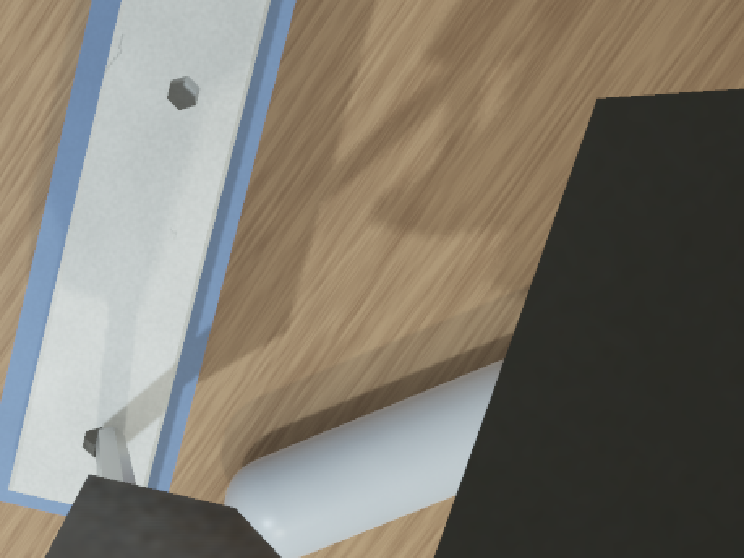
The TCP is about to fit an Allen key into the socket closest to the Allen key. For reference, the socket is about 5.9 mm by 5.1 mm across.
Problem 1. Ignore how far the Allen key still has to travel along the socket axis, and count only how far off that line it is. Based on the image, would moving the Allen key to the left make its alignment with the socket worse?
No

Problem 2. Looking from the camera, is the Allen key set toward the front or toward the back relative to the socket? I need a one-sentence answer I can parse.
It is set toward the front.

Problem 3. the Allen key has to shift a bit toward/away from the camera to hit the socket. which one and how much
away, 0.9 mm

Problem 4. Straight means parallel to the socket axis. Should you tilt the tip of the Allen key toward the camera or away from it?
toward

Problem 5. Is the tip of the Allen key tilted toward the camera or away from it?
away

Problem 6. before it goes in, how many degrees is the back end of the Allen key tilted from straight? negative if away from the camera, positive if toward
+6°
